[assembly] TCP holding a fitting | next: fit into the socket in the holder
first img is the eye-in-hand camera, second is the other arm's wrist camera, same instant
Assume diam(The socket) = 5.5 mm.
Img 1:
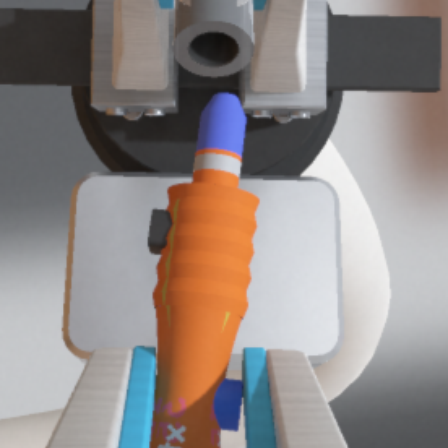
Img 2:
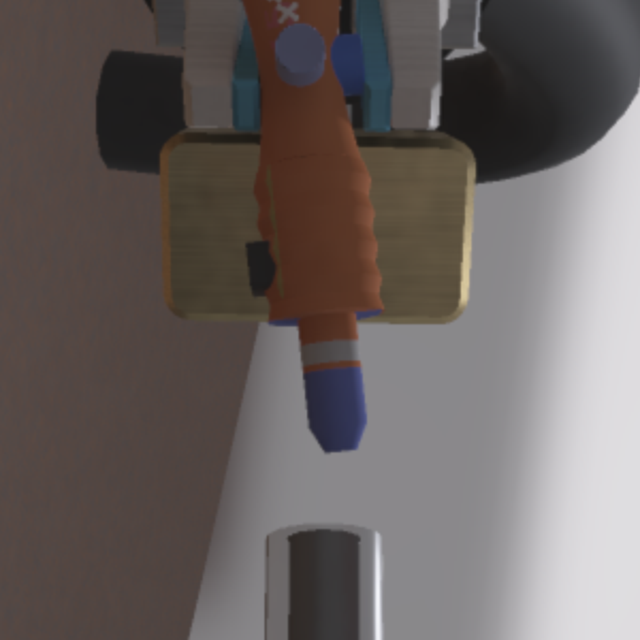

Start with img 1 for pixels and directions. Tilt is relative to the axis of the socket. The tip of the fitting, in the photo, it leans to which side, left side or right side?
right
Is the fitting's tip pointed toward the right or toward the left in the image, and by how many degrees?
Toward the right, 7°
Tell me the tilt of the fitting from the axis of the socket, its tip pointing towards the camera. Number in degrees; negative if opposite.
19
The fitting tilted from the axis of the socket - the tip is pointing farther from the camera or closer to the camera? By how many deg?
19 degrees closer
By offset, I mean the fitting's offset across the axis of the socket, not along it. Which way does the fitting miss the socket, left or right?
right
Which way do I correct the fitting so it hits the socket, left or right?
left
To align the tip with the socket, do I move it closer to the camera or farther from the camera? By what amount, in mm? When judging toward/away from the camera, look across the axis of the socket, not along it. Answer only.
1 mm farther
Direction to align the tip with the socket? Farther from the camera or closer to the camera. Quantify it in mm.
1 mm farther
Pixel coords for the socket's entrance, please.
[213, 49]
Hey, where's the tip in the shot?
[225, 97]
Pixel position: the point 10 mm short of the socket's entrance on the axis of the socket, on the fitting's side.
[212, 118]
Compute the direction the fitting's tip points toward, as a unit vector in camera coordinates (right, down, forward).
[0.12, -0.94, 0.33]
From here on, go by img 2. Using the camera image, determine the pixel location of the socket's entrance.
[324, 539]
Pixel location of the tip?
[340, 451]
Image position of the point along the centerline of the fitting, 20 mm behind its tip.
[314, 208]
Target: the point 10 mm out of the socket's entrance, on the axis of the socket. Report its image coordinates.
[324, 421]
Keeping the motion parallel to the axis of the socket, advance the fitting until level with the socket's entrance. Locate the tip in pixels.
[341, 541]
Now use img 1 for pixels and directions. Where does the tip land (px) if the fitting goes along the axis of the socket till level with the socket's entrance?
[225, 46]
